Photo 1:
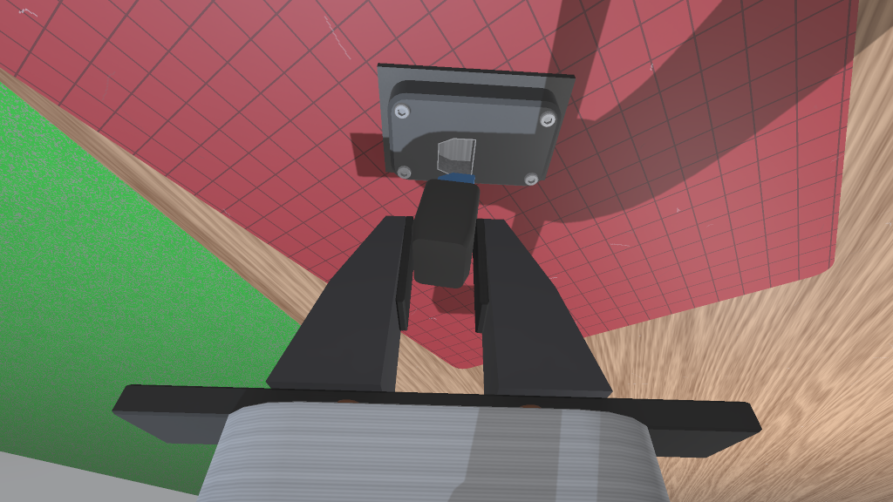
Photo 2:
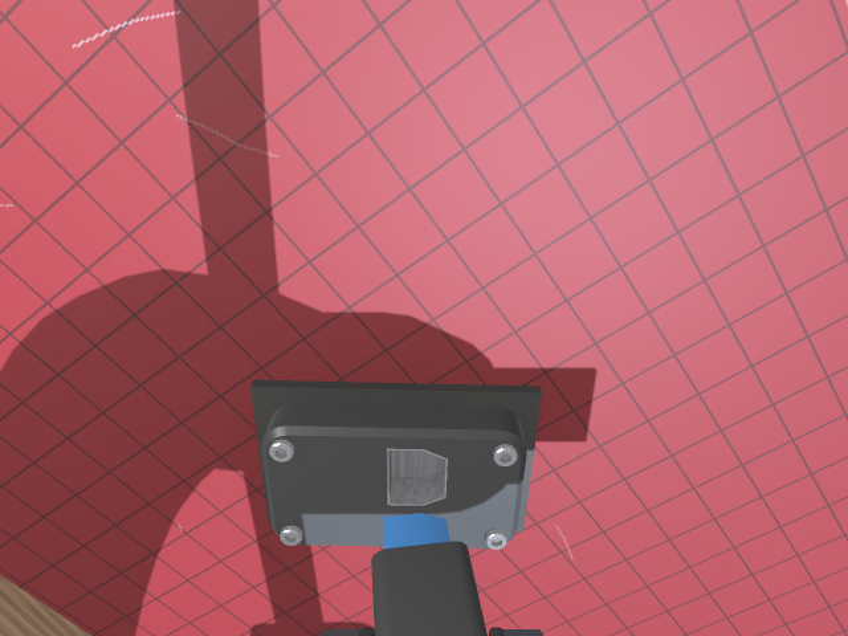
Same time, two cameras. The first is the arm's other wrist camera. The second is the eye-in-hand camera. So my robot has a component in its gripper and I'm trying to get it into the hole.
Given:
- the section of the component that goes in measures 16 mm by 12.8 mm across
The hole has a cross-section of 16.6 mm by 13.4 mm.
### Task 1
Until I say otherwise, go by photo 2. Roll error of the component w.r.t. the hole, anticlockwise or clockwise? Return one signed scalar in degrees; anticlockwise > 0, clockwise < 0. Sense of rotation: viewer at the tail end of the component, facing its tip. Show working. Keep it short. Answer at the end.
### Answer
Across its tip, its midline runs from (383, 542) to (445, 535)
Matched to the hole, that would run from (383, 542) to (445, 536)
So it's rolled about 2° anticlockwise
Final answer: 2
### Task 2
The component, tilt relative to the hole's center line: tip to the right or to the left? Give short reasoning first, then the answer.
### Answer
Tip at (414, 539)
20 mm back along its center line: (426, 633)
If it were straight, that would be at (411, 629)
The difference has a component of 15.5 px to the right
At about 5.66 px/mm, that's 15.5 / 5.66 = 2.7 mm
Its tail end leans asin(2.7 / 20) = 8° that way, so its tip points to the left
Final answer: left
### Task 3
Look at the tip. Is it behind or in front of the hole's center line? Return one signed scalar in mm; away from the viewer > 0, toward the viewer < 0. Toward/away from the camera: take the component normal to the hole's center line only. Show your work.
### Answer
Photo 2: tip at (414, 539), hole at (417, 478)
Photo 1: tip at (455, 191), hole at (455, 157)
Let g be the gap along the axis, d the offset away from photo 2's camera, and s the offset to the right in photo 2
s ≈ -0.1 mm
In photo 2 it looks 12.2 mm out along the axis: 0.67 g + 0.74 d = 12.2
In photo 1 it looks 11.9 mm out along the axis: 0.58 g - 0.81 d - 0.06 s = 11.9
Solving: g = 19.2 mm, d = -0.9 mm
Final answer: -0.9
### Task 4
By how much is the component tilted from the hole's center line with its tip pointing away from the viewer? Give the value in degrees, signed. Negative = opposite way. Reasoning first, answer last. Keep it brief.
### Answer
If it were straight, the component would be seen about 48° from end-on
It's seen about 52° from end-on
Its tail end leans 52 - 48 = 4° away from the viewer, so its tip points toward the viewer
Final answer: -4
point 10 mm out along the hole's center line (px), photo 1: (455, 173)
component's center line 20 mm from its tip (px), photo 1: (447, 227)
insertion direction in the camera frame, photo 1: [0.02, -0.75, 0.66]
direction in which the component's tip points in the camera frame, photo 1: [0.15, -0.69, 0.70]
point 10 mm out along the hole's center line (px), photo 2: (416, 509)
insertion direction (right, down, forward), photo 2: [0.00, -0.43, 0.90]
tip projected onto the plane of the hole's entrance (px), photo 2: (417, 475)
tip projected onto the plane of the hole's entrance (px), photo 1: (455, 159)
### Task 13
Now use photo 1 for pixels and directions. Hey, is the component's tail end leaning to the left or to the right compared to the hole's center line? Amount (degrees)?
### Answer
left, 8°
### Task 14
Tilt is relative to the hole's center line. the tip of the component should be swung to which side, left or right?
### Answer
left
